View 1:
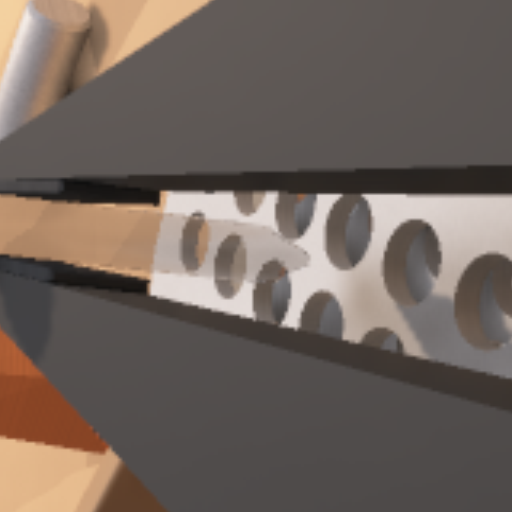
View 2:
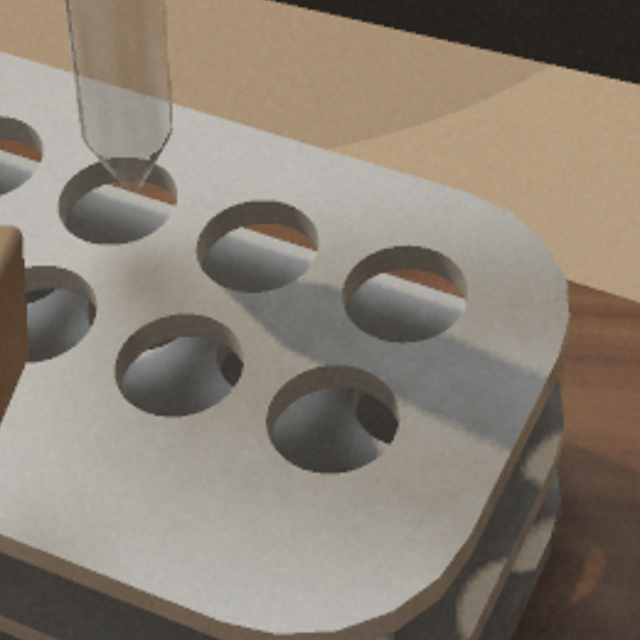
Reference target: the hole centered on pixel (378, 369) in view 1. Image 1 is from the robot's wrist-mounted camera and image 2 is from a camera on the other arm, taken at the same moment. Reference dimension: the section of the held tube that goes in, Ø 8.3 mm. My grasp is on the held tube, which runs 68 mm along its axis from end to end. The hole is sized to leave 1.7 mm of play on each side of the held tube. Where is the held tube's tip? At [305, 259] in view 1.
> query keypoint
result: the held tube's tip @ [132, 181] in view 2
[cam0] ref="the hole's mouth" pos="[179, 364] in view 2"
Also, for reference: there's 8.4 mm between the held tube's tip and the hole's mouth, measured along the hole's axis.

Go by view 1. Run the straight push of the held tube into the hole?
No. Swing the held tube's back end 5° away from the viewer, pivoting on its leading end. Shift the held tube 14.1 mm toward the bottom of the picture and 6.4 mm toward the viewer. Then push it straight in.
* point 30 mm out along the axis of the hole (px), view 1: [169, 346]
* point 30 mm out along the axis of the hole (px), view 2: [127, 129]
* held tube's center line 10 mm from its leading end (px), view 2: [124, 106]
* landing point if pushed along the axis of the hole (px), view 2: [145, 242]
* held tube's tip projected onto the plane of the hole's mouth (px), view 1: [360, 265]
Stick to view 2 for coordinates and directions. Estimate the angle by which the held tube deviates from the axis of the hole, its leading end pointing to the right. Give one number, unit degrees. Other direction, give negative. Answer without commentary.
-5
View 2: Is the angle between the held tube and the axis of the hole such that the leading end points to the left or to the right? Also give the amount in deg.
5° left
